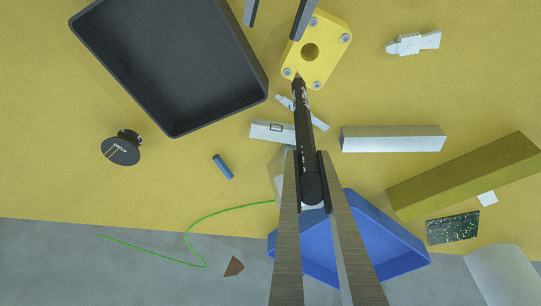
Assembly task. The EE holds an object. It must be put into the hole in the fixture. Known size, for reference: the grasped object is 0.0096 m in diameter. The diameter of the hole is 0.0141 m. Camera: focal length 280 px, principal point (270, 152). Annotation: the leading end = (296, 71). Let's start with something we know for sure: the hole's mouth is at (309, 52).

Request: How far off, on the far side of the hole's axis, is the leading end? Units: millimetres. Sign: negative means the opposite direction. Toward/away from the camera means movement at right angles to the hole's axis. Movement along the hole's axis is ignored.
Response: 5.2
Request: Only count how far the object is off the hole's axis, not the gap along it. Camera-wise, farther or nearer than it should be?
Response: Farther
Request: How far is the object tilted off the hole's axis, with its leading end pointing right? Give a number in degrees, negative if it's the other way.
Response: 0
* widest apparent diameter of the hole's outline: 19 px
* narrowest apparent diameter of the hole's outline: 18 px
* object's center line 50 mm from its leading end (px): (301, 107)
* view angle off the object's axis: 25 degrees
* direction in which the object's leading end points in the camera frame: [0.02, -0.66, 0.76]
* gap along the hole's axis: 16.7 mm
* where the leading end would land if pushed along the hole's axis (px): (295, 62)
